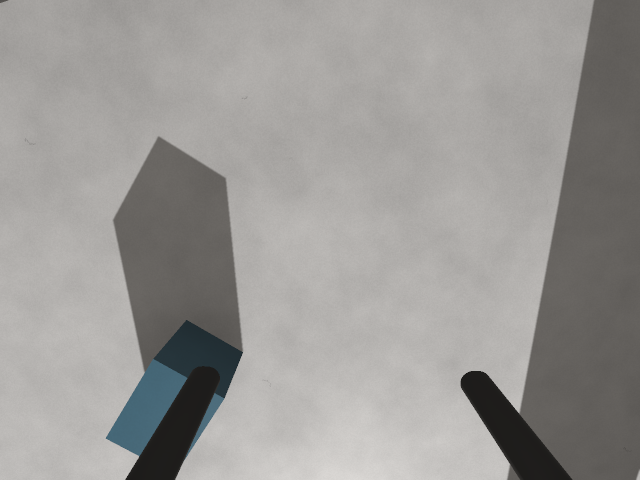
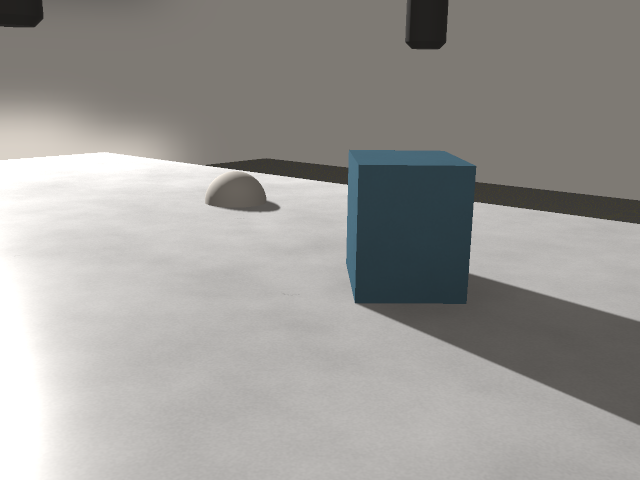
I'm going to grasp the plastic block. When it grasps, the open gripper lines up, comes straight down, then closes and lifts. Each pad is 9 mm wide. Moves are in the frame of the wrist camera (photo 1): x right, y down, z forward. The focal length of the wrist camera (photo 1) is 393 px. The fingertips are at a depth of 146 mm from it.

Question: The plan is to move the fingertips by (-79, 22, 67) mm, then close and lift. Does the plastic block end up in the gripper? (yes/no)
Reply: yes

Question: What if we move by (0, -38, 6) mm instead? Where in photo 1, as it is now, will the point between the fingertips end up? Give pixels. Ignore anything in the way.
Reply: (339, 275)

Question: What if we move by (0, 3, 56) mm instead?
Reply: (334, 345)

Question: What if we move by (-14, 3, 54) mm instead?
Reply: (306, 345)

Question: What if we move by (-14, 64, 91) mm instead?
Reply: (308, 431)

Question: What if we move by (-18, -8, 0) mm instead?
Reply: (291, 357)

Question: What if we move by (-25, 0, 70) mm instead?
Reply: (288, 333)

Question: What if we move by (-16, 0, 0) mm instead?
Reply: (297, 378)

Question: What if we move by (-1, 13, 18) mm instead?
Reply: (335, 393)
